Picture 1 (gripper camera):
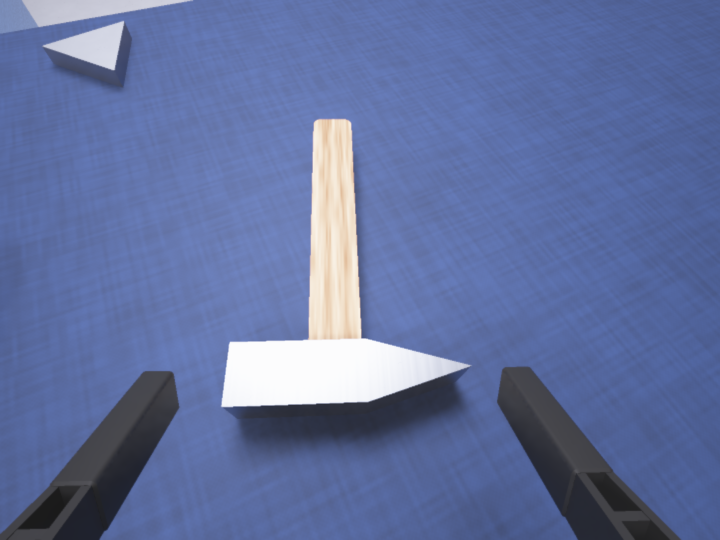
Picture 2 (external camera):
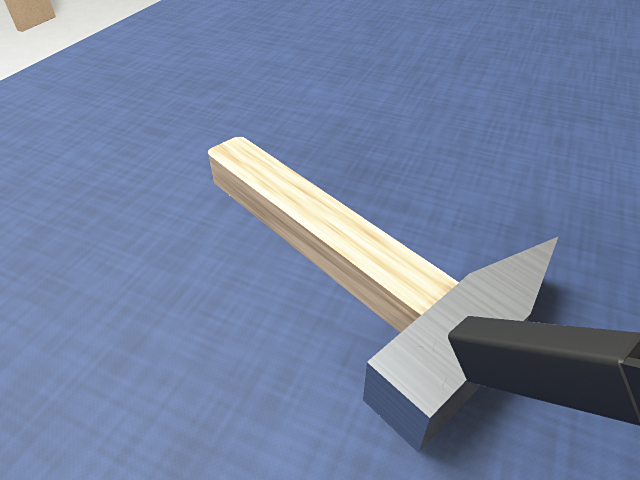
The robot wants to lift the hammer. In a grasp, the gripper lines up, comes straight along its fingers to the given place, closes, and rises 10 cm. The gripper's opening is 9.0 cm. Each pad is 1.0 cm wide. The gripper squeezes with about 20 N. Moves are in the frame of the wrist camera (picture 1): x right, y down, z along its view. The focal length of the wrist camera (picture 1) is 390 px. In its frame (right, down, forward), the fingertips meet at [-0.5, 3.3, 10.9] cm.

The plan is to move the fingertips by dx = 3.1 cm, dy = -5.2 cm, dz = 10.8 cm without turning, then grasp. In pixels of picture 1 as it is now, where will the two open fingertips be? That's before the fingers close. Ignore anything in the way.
[326, 235] and [486, 236]

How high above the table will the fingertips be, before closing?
0.7 cm

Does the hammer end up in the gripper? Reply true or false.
false

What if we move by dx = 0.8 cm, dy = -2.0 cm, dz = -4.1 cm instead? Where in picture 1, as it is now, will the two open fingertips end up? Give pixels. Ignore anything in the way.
[107, 347] and [623, 343]

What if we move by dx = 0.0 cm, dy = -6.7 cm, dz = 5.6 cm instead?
[240, 188] and [452, 190]
